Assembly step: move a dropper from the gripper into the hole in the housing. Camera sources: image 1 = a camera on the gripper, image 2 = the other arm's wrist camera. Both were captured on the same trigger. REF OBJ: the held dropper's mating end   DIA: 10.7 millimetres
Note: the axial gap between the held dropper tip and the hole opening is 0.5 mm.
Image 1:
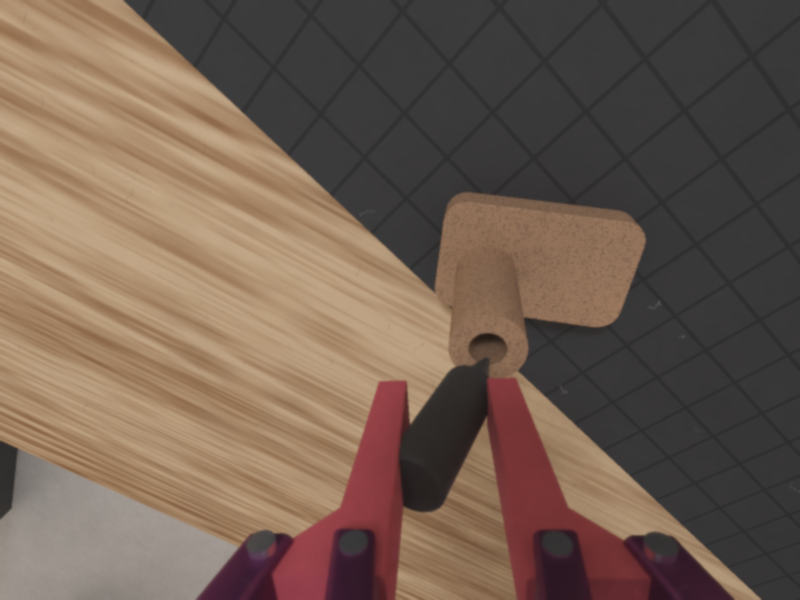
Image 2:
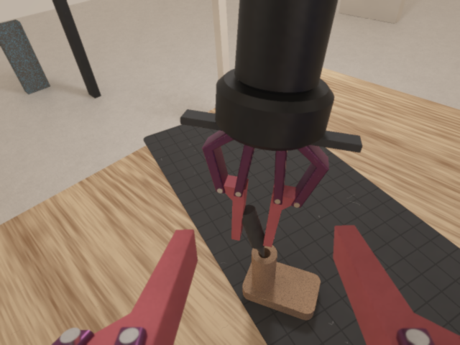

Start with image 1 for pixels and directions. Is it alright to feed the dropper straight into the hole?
No. Swing the dropper's tail end 16° to the right and 8° further from the camera, pivoting on its tip. Move the dropper 4.0 mm nearer to the camera. Then slide it straight in.
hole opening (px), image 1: [487, 349]
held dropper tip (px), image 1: [486, 360]
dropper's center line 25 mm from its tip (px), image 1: [461, 402]
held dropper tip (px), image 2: [263, 256]
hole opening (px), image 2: [264, 252]
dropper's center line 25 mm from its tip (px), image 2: [256, 237]
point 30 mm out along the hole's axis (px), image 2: [265, 234]
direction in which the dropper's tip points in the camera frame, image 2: [0.30, 0.81, 0.50]
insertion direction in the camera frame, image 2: [0.05, 0.74, 0.67]
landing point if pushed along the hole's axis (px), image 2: [263, 256]
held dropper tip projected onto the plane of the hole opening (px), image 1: [486, 359]
